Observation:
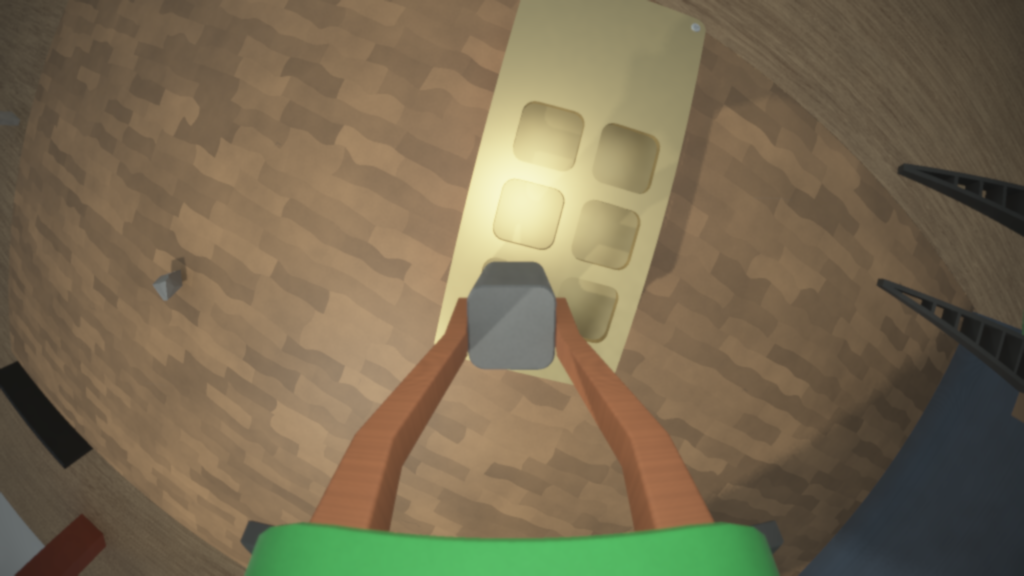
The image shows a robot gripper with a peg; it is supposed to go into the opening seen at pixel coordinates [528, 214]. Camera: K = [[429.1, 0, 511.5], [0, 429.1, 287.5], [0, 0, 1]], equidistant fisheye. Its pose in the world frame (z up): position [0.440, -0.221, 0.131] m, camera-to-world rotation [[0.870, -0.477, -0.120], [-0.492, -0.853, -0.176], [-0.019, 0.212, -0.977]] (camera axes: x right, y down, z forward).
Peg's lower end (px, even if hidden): (513, 291)
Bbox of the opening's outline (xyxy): [489, 175, 567, 252]
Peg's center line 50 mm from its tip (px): (512, 319)
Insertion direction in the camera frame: [0.02, -0.21, 0.98]
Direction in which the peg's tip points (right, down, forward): [0.02, -0.18, 0.98]
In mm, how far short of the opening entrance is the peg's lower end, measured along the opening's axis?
Can't tell exactly when looking along the axis: roughly 0 to 12 mm. A look from the side would settle it.
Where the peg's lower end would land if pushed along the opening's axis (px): (513, 290)
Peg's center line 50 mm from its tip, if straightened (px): (511, 324)
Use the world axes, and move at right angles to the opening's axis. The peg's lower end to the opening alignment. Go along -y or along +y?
+y
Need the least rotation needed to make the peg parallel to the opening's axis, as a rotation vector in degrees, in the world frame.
[2, -1, 0]
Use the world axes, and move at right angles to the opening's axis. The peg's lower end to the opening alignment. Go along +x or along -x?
+x
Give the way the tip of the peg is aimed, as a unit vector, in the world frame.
[-0.02, -0.03, -1.00]
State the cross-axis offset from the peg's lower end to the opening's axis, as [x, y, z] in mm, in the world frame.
[22.3, 26.5, 0.0]
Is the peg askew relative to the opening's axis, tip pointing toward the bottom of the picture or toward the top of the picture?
Down
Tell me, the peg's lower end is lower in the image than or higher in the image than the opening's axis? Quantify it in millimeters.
Lower, 34.1 mm
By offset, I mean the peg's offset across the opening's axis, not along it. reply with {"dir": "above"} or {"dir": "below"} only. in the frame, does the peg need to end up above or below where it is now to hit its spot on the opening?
{"dir": "above"}
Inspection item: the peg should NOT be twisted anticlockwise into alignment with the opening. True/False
True
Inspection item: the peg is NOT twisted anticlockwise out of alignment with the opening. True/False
False
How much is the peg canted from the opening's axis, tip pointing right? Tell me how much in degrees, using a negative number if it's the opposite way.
-0.2
